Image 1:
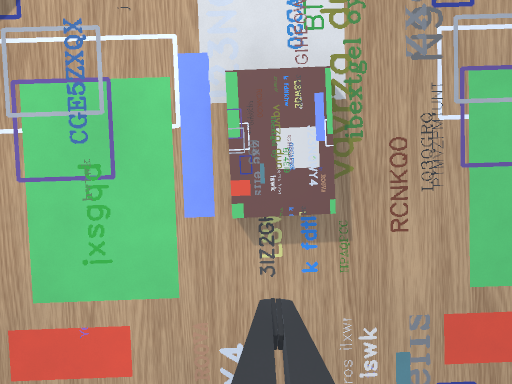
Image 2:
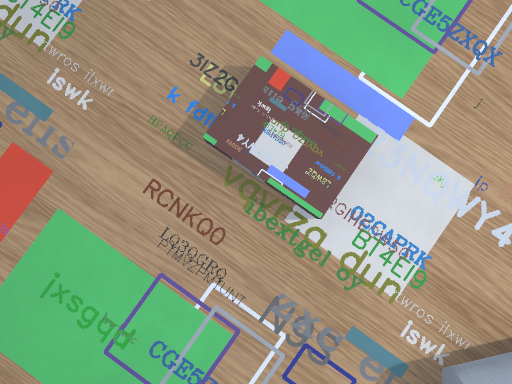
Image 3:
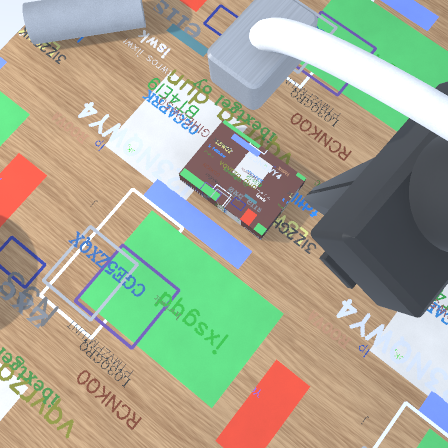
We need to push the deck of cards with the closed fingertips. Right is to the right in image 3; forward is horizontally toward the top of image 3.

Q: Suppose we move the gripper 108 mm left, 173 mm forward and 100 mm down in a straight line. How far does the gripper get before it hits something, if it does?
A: All the way
